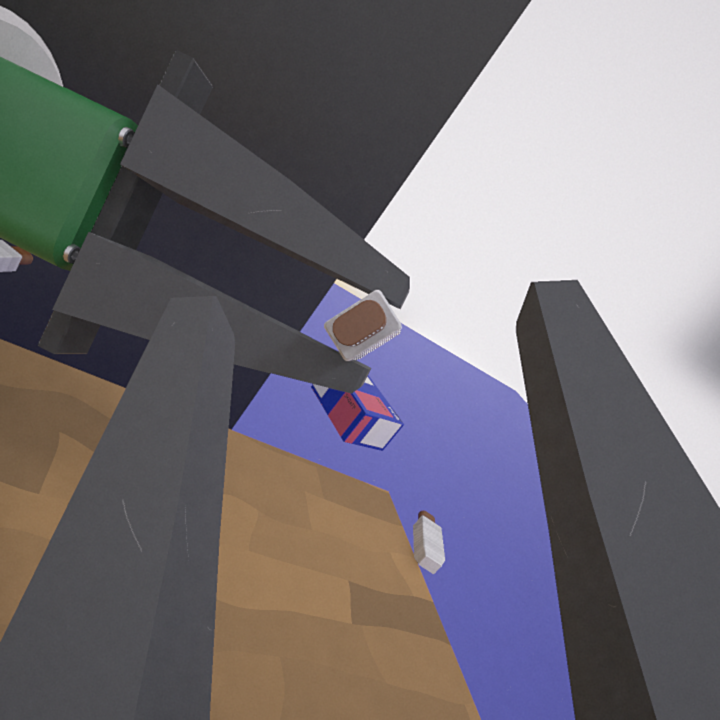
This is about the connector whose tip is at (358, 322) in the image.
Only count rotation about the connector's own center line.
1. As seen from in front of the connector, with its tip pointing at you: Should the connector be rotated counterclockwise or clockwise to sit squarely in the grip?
Counterclockwise
